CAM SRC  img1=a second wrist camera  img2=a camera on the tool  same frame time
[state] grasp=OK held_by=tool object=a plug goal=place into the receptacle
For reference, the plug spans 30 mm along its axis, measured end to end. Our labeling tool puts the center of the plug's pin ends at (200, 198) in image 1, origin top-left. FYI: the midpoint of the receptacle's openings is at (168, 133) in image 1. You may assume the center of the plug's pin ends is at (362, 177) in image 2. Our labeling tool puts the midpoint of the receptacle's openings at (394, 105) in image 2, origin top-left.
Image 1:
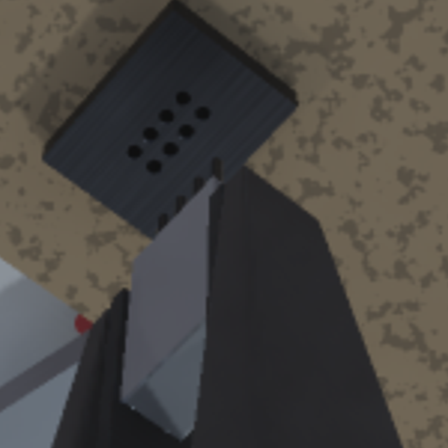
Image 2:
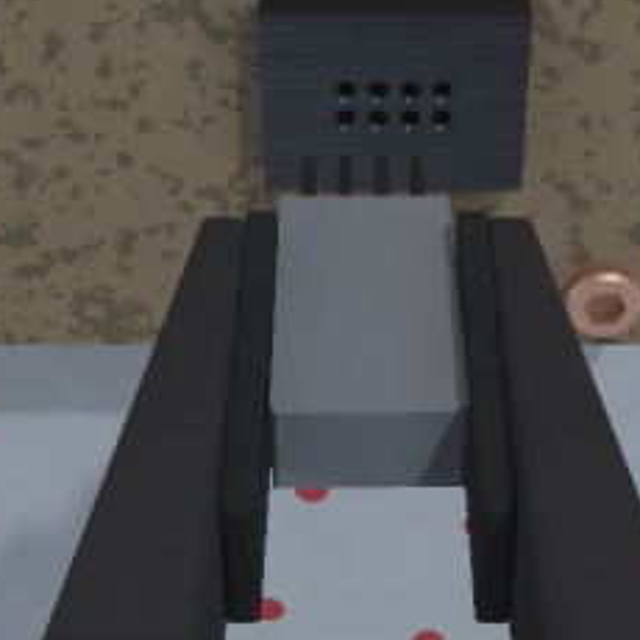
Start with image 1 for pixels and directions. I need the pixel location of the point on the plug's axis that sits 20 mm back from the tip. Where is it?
(196, 312)
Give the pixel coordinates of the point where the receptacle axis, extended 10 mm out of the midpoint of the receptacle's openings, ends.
(164, 178)
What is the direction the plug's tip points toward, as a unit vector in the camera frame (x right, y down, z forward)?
[0.03, -0.53, 0.85]
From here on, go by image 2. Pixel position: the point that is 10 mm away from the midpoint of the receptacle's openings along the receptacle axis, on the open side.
(396, 172)
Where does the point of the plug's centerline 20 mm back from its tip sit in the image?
(367, 344)
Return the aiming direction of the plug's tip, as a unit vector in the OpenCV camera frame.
[-0.01, -0.56, 0.83]
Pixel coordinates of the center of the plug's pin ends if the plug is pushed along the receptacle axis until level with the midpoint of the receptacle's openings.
(362, 78)
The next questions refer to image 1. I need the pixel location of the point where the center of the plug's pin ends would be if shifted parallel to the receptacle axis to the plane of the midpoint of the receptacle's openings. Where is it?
(203, 130)
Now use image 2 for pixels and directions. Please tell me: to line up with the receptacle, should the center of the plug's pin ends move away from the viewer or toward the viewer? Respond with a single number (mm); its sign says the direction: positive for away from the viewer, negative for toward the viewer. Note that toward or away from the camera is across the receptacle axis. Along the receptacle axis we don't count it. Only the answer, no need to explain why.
2
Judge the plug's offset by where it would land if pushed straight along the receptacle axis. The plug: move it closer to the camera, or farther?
Farther
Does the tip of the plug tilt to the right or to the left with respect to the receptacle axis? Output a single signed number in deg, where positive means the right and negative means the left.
-1
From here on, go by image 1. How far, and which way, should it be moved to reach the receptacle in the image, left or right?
3 mm left
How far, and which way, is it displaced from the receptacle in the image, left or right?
3 mm right
